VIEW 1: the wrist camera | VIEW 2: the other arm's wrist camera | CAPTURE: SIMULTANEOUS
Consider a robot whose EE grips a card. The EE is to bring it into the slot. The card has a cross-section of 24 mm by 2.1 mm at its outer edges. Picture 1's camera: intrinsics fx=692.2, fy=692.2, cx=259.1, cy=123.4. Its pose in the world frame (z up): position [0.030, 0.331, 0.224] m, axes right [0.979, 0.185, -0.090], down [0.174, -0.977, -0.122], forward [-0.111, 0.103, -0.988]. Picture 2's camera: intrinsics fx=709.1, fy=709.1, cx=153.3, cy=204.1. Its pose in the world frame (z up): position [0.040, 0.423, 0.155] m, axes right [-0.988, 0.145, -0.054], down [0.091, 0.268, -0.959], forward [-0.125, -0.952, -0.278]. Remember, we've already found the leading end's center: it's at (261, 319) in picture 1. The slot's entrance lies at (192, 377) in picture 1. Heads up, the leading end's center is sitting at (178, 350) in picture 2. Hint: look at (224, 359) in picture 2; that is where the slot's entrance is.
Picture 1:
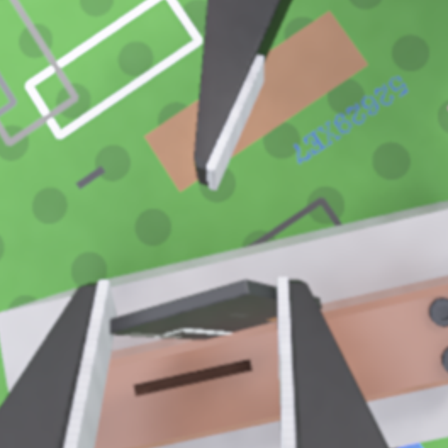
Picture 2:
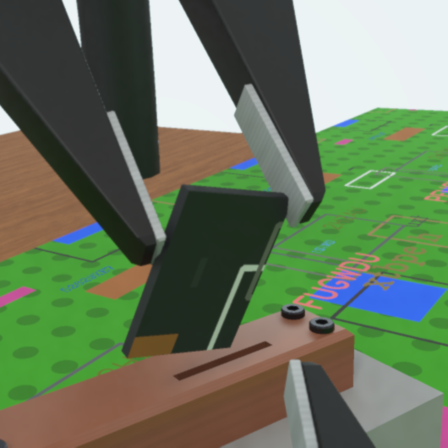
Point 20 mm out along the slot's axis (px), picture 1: (170, 405)
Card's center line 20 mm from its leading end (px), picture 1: (210, 312)
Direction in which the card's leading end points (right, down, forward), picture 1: [0.40, 0.30, 0.87]
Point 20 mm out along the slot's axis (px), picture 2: (221, 270)
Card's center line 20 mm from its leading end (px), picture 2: (216, 254)
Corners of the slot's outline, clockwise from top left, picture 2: (172, 375), (265, 340), (272, 345), (179, 380)
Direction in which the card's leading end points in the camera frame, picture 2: [-0.31, 0.89, 0.34]
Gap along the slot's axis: 12.0 mm
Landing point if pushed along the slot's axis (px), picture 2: (181, 408)
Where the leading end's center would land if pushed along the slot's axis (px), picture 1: (266, 309)

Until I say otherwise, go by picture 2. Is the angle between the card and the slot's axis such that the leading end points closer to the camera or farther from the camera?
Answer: Farther

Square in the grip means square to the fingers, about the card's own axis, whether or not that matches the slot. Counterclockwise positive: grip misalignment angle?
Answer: +11°

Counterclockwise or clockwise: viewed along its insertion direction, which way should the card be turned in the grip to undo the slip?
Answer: It should be turned clockwise in the grip.

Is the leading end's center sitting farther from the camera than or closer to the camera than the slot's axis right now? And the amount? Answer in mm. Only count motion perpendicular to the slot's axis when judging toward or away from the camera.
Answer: 18.0 mm closer

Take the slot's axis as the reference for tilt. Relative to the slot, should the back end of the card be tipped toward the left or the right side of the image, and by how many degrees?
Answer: Toward the left side, 21 degrees

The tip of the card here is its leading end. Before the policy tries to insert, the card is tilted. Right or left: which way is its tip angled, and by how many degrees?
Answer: Left, 21 degrees

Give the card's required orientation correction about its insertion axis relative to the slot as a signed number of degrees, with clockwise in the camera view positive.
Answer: 2°

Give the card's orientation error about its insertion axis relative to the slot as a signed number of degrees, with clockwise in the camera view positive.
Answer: -2°
